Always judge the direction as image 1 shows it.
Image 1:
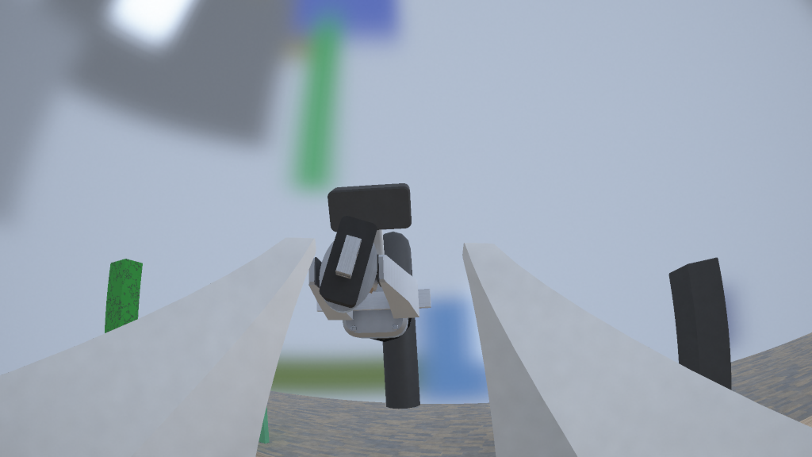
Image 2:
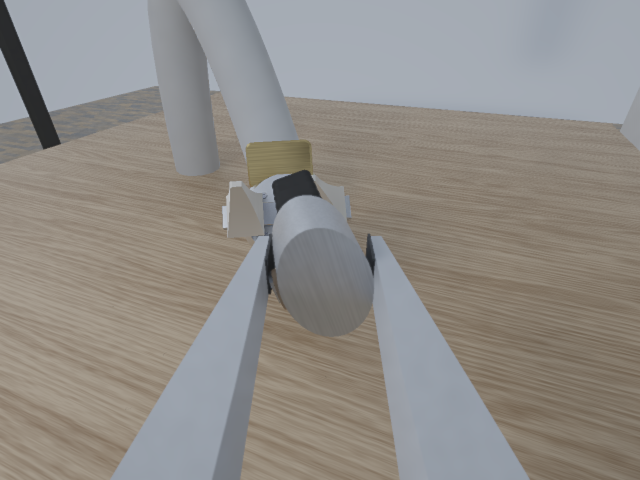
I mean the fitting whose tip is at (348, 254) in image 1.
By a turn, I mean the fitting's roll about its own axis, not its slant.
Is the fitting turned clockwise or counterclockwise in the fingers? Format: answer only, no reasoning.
Clockwise

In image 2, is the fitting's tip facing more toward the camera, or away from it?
Away

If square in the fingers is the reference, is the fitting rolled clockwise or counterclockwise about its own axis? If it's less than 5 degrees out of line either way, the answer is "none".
Clockwise
